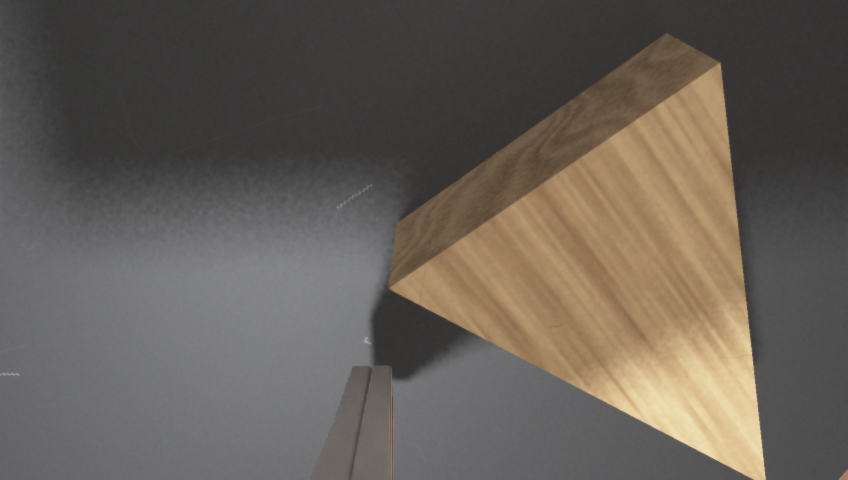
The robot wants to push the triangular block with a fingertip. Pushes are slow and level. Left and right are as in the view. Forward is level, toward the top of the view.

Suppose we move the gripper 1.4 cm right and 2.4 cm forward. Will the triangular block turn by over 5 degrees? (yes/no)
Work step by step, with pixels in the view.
The push goes from [374, 393] to [482, 238].
In the view, it goes mostly up.
The center of mass is at [608, 259]. Projected to the push's height, it's at [604, 250].
The push's line passes left of the center of mass.
Pushing up, left of the center of mass, turns it clockwise.
Answer: yes

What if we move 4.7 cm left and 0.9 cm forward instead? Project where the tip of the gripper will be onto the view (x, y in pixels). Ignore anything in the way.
[29, 337]

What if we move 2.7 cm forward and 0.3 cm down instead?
[371, 208]

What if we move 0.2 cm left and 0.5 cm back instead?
[361, 424]
